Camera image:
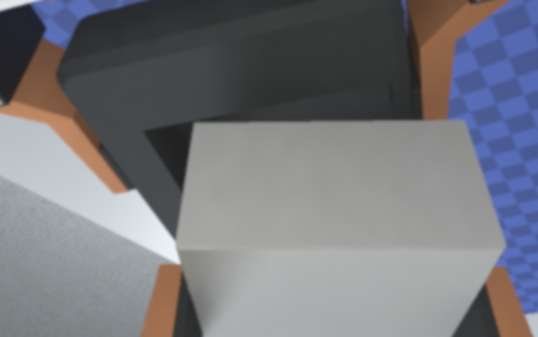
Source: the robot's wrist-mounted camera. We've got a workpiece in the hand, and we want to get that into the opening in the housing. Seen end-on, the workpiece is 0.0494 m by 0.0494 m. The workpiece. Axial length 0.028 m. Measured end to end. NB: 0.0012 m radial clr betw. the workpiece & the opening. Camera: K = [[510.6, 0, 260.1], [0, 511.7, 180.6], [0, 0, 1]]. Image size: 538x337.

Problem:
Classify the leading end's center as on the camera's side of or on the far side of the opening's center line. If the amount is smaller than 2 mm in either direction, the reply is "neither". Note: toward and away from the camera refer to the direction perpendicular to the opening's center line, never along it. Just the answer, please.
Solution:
camera's side

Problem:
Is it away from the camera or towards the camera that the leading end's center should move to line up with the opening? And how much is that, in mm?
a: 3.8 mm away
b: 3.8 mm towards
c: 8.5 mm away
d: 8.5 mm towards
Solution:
a

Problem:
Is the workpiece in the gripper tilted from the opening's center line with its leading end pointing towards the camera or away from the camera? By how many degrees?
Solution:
0 degrees

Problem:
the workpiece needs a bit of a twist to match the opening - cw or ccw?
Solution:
ccw

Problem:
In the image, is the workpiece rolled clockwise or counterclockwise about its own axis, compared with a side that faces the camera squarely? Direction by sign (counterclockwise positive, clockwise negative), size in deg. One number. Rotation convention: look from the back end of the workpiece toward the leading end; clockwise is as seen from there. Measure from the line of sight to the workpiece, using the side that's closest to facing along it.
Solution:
-5
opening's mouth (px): (290, 187)
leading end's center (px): (320, 201)
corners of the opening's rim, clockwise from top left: (142, 130), (391, 81), (409, 232), (223, 256)
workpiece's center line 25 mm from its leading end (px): (327, 306)
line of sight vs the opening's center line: 51 degrees
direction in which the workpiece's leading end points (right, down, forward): [0.03, -0.77, 0.64]
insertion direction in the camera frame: [0.03, -0.77, 0.64]
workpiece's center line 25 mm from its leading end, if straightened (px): (326, 306)
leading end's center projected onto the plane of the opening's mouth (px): (319, 175)
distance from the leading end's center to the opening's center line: 7.9 mm
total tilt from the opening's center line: 0 degrees
